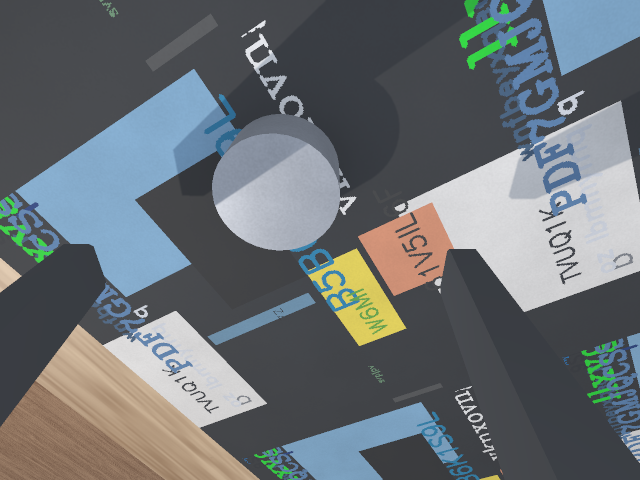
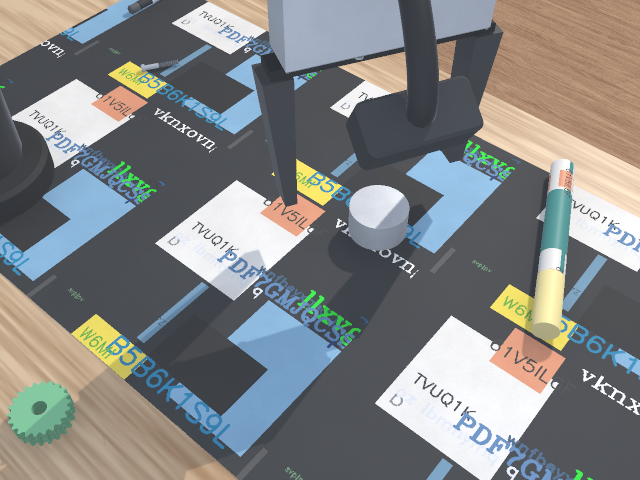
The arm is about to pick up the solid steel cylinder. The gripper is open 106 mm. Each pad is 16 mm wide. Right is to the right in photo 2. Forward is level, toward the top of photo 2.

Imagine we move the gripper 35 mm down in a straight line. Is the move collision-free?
No
